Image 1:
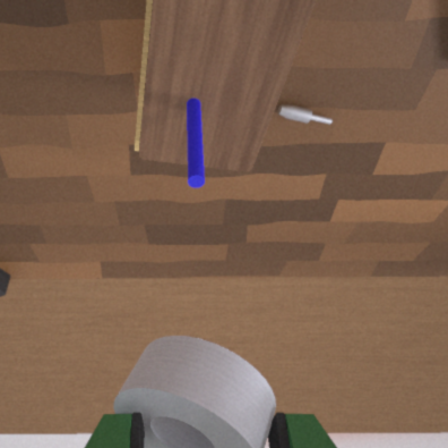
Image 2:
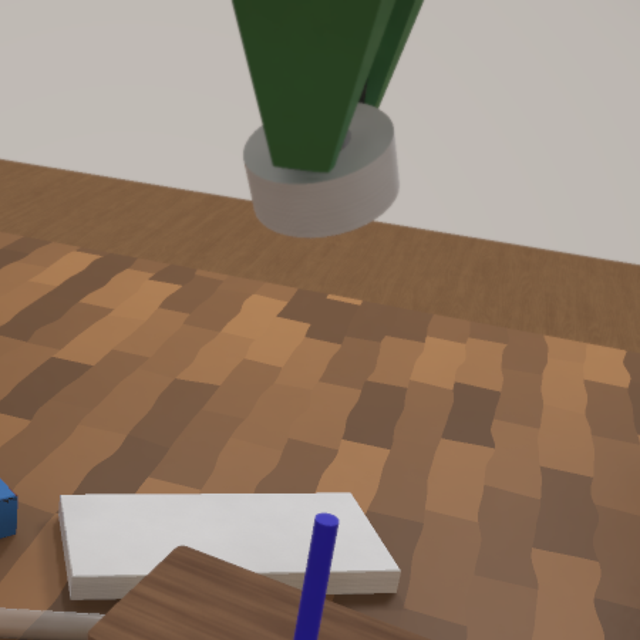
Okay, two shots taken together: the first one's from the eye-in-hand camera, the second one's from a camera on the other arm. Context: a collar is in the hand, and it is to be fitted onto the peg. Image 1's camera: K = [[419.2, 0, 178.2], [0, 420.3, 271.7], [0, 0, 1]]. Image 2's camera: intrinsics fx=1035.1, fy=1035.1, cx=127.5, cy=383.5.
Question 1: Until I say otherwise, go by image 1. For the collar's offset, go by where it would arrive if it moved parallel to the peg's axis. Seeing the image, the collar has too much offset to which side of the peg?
The right
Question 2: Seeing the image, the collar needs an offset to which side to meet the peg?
The left
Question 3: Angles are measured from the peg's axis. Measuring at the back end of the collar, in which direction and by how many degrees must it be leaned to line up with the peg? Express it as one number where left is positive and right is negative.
-23°
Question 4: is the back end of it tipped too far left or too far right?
left
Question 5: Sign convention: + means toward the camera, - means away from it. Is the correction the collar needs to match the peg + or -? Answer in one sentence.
The correction is -.
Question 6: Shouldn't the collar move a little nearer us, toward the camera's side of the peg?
No
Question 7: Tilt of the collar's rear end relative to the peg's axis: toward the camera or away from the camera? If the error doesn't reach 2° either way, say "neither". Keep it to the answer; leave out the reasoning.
Toward
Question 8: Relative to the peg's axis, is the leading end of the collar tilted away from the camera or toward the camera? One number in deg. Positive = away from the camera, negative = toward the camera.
+13
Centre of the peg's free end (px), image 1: (196, 181)
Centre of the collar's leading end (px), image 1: (206, 384)
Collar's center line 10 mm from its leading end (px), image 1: (192, 416)
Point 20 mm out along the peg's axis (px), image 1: (197, 215)
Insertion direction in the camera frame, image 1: [0.00, -0.82, 0.58]
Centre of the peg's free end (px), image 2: (327, 519)
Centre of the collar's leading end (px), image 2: (325, 194)
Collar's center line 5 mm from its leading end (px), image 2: (323, 178)
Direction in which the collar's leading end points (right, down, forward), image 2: [0.26, 0.71, 0.66]
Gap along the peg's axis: 96.3 mm
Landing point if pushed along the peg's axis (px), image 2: (276, 506)
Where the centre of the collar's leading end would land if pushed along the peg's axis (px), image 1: (197, 152)
